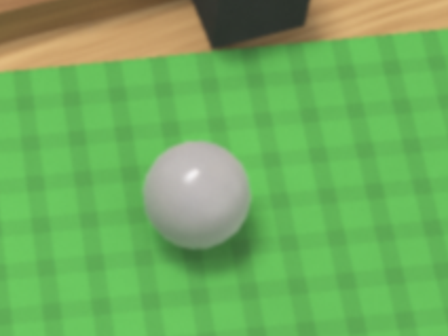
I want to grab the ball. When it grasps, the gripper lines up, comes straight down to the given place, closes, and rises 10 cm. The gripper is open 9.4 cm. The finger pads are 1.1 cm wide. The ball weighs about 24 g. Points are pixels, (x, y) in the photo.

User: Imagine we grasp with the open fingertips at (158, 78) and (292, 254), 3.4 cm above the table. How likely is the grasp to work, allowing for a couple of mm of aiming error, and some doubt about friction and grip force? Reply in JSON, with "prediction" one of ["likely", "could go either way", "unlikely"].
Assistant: {"prediction": "could go either way"}
